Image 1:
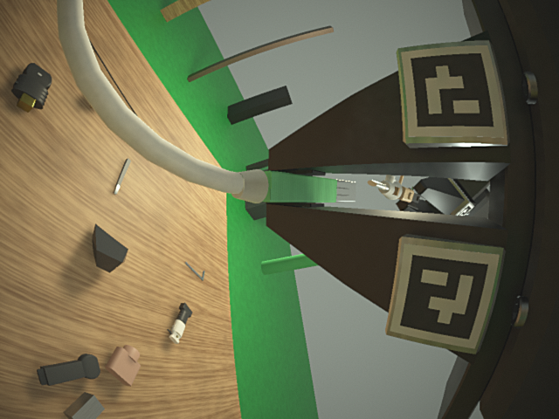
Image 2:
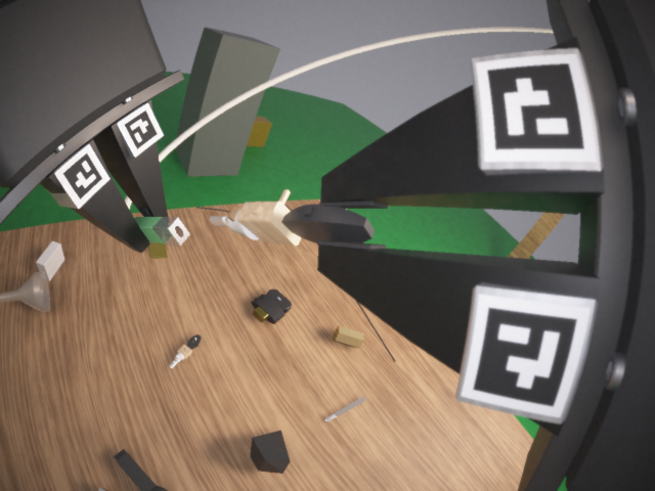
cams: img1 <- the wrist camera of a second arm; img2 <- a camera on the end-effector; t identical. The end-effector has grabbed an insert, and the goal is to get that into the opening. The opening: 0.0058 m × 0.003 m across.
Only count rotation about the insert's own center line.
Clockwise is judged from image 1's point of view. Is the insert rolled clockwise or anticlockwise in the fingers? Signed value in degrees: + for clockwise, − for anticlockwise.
-31
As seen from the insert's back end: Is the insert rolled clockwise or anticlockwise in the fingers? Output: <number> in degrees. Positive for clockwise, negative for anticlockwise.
31
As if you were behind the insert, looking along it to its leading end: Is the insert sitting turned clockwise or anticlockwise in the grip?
clockwise
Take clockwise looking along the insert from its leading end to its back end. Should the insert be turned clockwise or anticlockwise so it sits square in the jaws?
clockwise
